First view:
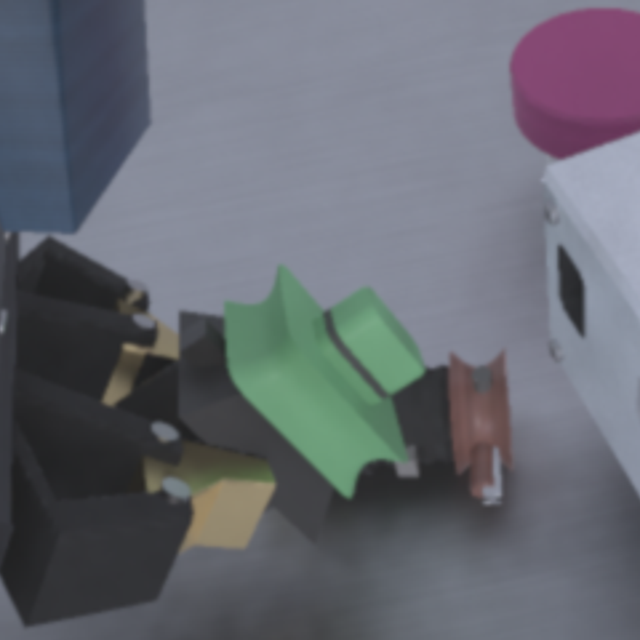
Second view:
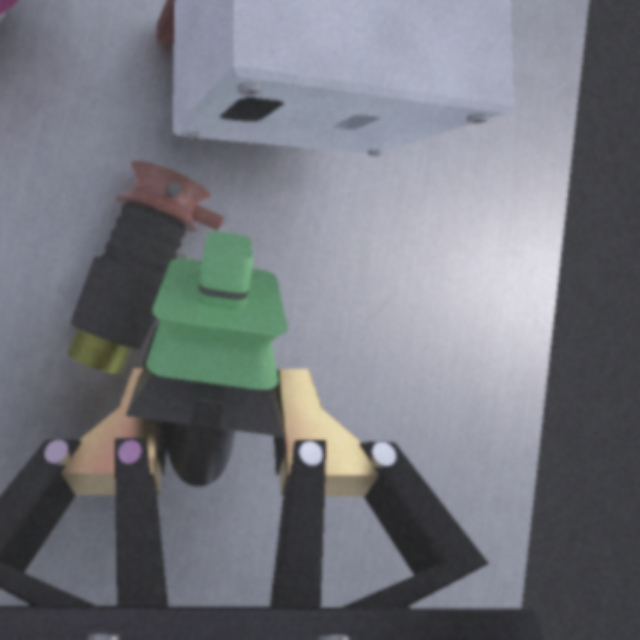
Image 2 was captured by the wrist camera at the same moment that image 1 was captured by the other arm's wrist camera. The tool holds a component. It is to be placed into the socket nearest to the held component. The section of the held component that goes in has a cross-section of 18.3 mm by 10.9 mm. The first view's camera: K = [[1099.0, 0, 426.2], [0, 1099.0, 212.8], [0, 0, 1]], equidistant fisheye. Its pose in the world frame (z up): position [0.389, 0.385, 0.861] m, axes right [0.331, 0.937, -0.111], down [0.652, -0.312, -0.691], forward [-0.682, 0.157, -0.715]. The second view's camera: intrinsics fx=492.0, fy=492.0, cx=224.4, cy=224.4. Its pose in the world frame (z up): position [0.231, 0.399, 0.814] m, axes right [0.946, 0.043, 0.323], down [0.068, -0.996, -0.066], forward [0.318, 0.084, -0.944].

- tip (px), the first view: (396, 328)
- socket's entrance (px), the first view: (571, 291)
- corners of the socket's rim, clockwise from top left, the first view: (556, 236), (585, 279), (585, 344), (559, 302)
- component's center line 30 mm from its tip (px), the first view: (262, 414)
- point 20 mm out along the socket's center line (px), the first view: (470, 331)
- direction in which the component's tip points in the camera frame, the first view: [0.83, -0.55, -0.10]
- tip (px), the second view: (229, 243)
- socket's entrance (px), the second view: (250, 110)
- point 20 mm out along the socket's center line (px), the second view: (249, 193)
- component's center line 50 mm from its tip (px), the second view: (201, 428)
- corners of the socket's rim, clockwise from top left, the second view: (215, 118), (242, 95), (289, 101), (257, 123)
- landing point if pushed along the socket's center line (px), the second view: (230, 106)
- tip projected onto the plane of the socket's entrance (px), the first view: (558, 266)
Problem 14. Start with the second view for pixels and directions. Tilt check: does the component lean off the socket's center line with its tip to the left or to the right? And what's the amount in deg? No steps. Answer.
right, 8°
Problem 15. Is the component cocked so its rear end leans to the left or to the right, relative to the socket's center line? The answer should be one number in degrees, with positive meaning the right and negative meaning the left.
-8
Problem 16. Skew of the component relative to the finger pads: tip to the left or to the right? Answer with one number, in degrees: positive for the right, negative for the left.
7
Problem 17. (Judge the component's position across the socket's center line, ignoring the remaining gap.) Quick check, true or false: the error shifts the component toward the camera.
True
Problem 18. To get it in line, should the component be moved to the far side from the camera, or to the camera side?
To the far side from the camera, 3.2 mm.
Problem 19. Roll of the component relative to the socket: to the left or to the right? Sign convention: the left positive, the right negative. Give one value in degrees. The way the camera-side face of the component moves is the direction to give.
19
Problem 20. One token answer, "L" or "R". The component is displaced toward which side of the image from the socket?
L
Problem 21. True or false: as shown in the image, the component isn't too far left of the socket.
False
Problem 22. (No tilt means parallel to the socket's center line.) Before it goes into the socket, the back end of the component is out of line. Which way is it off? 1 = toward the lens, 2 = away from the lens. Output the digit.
2
